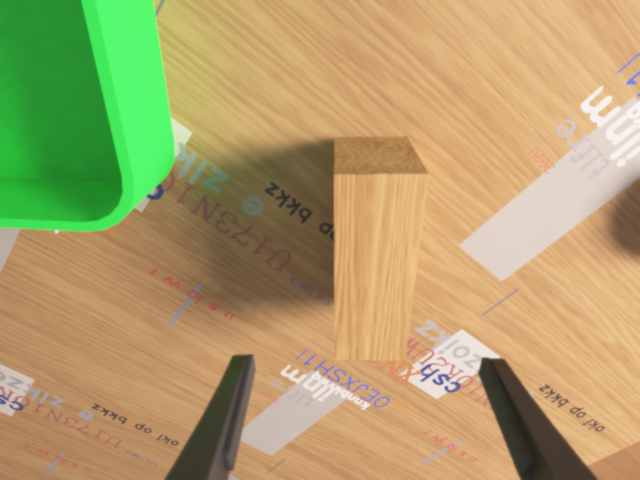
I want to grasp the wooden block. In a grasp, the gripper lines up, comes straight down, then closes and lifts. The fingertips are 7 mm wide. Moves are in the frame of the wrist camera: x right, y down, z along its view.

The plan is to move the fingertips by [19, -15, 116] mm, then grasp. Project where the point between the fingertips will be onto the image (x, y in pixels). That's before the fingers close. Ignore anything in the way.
[373, 278]

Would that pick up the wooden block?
Yes

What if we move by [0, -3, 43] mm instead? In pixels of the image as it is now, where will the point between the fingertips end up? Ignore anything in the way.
[354, 323]
